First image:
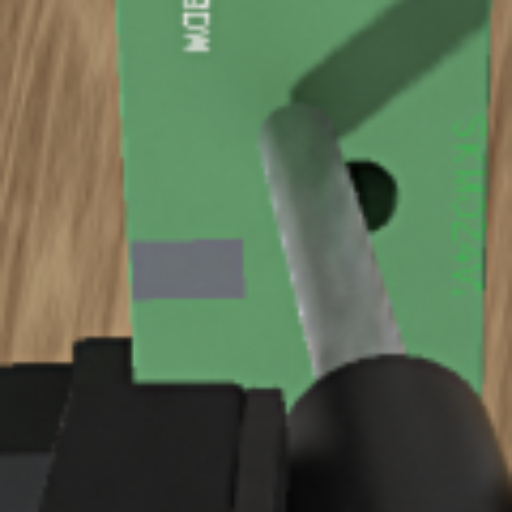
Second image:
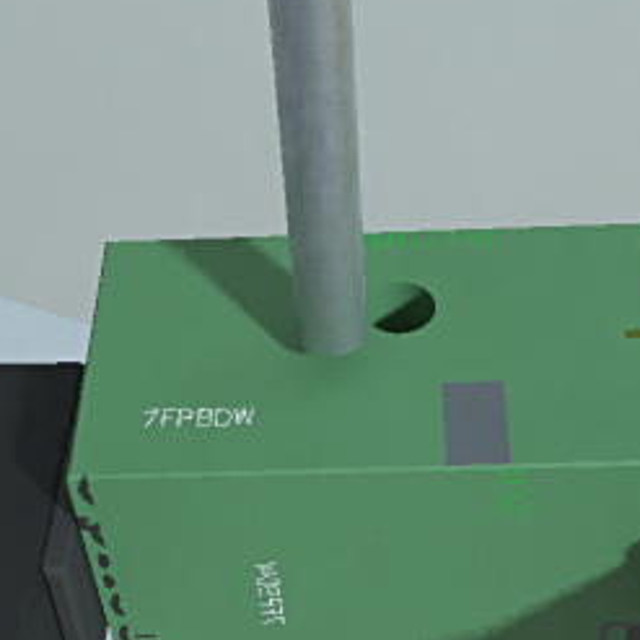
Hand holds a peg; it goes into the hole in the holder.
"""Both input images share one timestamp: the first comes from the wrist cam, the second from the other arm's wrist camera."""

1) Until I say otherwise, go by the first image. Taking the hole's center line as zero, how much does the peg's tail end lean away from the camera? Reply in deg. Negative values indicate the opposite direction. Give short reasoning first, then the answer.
Tip at (297, 139)
30 mm back along its center line: (360, 364)
If it were straight, that would be at (308, 366)
The difference has a component of 3.6 px away from the camera
At about 17.61 px/mm, that's 3.6 / 17.61 = 0.2 mm
Its tail end leans asin(0.2 / 30) = 0° that way
Answer: 0
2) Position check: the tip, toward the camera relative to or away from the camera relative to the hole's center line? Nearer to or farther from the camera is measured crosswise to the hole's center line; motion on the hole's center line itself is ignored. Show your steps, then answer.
The first image: tip at (297, 139), hole at (358, 197)
The second image: tip at (332, 333), hole at (399, 307)
Let g be the gap along the axis, d the offset away from the first image's camera, and s the offset to the right in the first image
s ≈ -3.5 mm
In the first image it looks -3.9 mm out along the axis: 0.4 g + 0.92 d + 0.03 s = -3.9
In the second image it looks -1.6 mm out along the axis: 0.71 g + 0.04 d + 0.7 s = -1.6
Solving: g = 1.5 mm, d = -4.8 mm
Answer: toward
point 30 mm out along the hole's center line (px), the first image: (381, 430)
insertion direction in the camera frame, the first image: [-0.02, -0.47, 0.88]
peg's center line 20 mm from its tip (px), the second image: (314, 74)
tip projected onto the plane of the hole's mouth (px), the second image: (333, 348)
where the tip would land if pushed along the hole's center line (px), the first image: (296, 130)
